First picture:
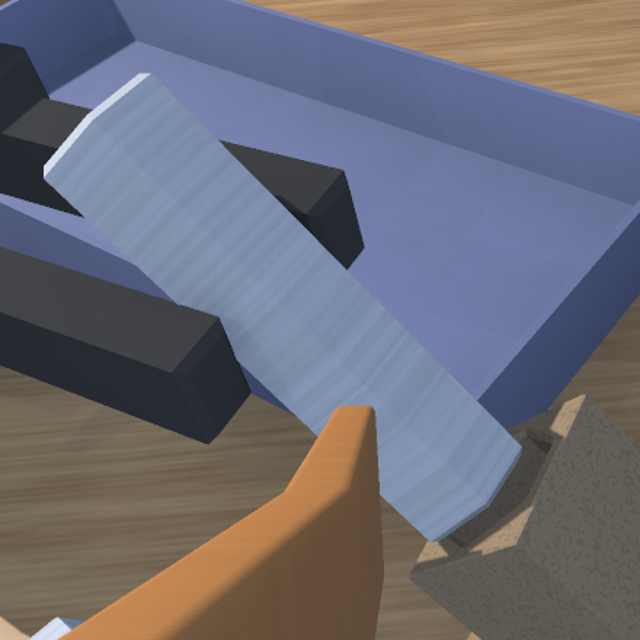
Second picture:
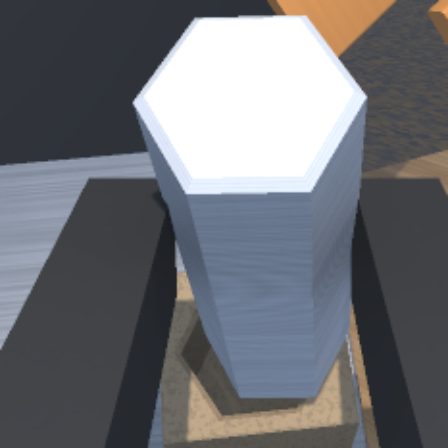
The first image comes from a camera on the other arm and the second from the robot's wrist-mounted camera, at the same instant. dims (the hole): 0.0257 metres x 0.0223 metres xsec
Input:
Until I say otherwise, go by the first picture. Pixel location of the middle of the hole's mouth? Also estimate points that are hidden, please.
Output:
(495, 485)
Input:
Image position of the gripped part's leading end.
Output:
(472, 490)
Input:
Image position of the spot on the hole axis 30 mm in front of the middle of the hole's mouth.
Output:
(368, 370)
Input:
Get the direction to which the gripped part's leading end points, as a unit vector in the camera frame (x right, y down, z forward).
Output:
[0.68, 0.68, 0.26]
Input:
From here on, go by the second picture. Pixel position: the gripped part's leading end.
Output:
(277, 335)
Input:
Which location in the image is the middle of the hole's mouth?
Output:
(253, 344)
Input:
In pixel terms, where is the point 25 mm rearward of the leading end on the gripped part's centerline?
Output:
(271, 284)
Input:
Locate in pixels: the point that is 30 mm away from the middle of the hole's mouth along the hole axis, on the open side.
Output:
(251, 283)
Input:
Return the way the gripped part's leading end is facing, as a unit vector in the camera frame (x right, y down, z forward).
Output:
[0.05, 0.57, 0.82]
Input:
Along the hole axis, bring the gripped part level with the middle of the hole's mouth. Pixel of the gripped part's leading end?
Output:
(277, 341)
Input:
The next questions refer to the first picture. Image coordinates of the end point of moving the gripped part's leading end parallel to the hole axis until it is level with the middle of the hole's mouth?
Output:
(486, 503)
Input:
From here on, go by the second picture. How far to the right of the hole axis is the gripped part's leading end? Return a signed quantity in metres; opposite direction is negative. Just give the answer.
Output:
0.0041
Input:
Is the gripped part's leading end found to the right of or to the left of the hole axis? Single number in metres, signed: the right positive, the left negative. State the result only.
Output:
0.0041
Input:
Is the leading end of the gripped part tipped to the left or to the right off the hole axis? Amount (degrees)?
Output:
3 degrees right
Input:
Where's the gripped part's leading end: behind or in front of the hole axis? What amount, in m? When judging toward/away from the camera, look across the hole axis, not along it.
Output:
0.0006 m behind
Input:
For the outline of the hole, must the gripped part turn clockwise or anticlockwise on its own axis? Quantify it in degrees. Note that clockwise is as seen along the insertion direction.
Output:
6 degrees anticlockwise
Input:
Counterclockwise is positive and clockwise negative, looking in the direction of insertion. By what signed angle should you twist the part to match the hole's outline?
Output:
+6°
